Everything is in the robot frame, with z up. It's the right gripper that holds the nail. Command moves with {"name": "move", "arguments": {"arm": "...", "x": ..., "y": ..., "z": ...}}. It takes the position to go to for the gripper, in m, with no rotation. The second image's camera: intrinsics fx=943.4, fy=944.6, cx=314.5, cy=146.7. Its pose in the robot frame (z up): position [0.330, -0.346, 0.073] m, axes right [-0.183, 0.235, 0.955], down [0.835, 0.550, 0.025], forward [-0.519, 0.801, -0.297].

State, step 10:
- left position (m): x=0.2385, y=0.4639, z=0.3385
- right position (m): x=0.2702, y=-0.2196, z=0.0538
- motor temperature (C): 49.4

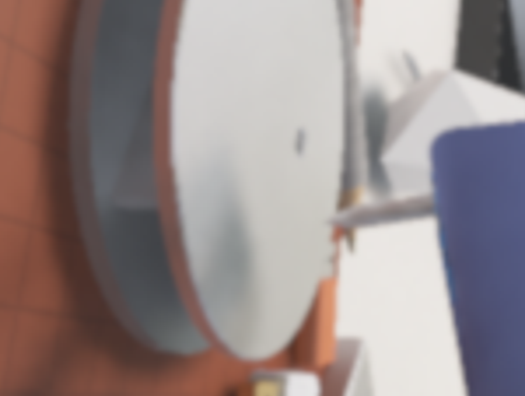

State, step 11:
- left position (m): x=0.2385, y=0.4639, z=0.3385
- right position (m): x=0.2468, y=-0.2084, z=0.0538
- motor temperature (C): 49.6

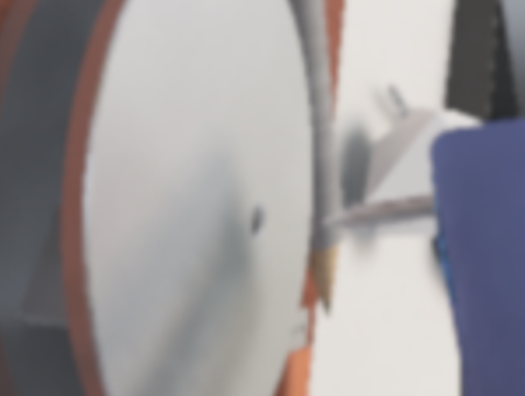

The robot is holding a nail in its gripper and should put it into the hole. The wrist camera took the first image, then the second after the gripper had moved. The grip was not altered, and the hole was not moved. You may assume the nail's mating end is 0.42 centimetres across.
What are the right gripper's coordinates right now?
x=0.2468, y=-0.2084, z=0.0538
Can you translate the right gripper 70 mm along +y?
{"name": "move", "arguments": {"arm": "right", "x": 0.2468, "y": -0.1384, "z": 0.0538}}
